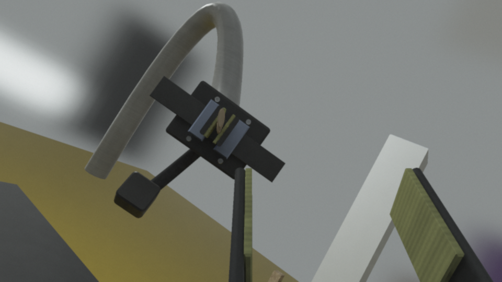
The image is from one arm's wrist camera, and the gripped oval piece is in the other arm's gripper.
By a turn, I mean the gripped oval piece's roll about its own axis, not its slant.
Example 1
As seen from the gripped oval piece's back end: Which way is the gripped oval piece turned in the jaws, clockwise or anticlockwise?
clockwise
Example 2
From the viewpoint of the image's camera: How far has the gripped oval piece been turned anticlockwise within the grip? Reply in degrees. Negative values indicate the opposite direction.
29
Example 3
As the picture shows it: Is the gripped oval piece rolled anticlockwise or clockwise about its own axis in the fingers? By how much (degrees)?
29° anticlockwise
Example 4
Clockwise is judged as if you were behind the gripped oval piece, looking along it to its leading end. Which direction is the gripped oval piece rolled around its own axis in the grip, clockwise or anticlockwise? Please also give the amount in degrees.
29° clockwise
